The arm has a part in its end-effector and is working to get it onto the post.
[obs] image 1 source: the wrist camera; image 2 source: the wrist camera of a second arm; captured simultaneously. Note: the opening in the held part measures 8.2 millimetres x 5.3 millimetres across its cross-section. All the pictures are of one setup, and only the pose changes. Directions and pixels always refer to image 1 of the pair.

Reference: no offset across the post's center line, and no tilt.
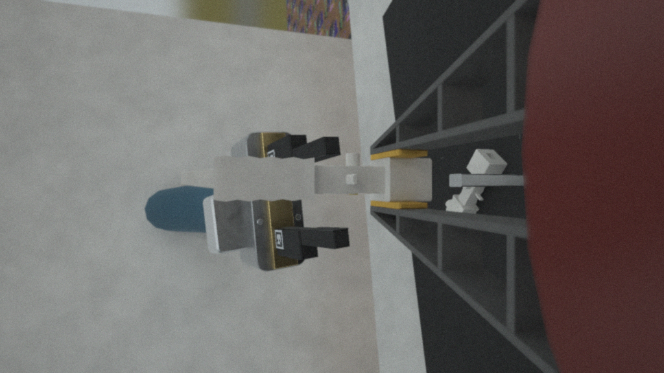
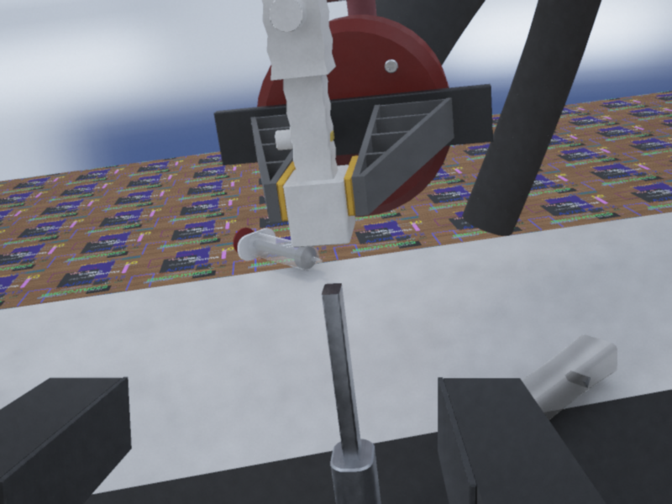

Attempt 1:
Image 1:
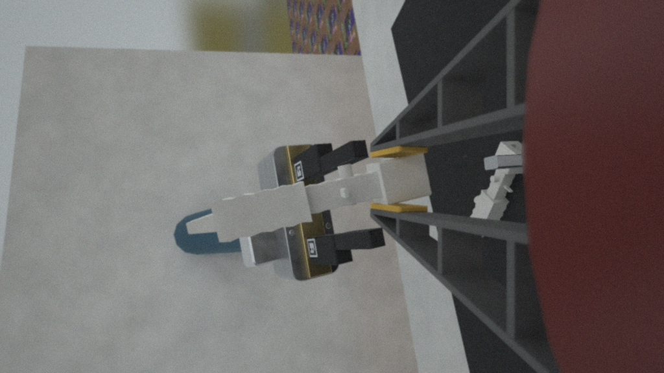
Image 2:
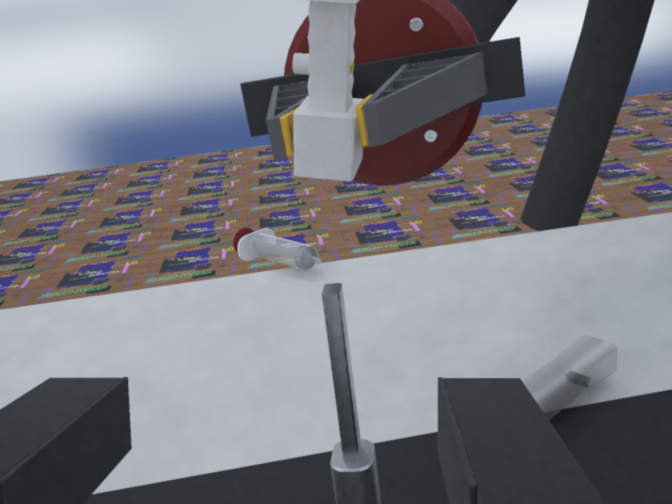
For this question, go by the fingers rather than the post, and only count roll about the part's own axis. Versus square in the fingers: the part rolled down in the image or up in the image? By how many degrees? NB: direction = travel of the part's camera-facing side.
1° down
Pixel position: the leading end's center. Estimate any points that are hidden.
x=417, y=174
